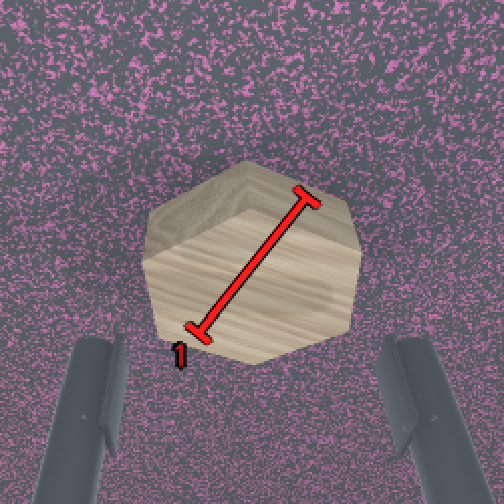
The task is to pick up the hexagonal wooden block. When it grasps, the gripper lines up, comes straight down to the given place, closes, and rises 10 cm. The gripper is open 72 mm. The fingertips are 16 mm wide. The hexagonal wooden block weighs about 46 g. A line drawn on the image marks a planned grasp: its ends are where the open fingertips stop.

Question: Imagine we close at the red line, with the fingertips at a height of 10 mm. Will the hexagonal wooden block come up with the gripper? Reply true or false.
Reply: true
